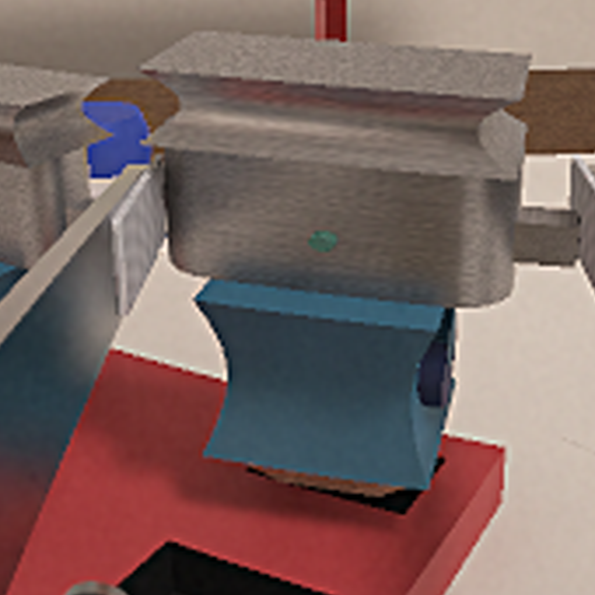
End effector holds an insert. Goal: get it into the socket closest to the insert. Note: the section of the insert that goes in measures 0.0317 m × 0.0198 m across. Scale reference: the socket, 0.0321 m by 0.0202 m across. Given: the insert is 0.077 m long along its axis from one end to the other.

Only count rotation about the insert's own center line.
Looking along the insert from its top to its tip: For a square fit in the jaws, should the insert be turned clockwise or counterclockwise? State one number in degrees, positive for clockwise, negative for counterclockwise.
-12

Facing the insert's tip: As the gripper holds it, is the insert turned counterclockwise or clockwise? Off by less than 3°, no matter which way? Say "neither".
counterclockwise

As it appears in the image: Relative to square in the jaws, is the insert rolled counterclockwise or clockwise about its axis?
clockwise

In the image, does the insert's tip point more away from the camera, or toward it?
away

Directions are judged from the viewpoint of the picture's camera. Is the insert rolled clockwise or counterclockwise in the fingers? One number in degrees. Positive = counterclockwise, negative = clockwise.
-12
